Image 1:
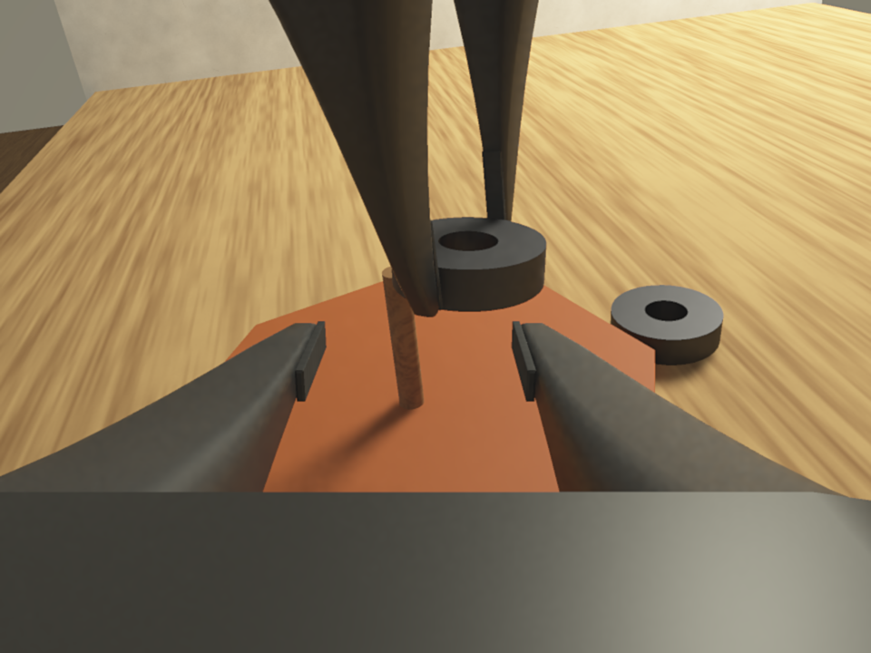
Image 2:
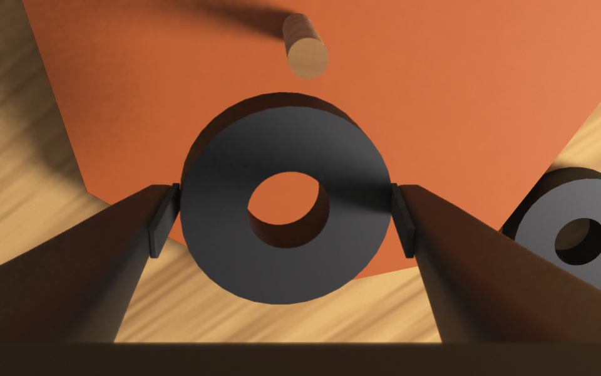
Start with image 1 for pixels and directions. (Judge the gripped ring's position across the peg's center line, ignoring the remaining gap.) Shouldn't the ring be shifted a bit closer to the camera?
No
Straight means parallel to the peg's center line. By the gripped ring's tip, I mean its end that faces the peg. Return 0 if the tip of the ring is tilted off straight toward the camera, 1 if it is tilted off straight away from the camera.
0
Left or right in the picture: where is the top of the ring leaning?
Right
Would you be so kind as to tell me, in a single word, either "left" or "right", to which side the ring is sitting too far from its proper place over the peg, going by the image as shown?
right
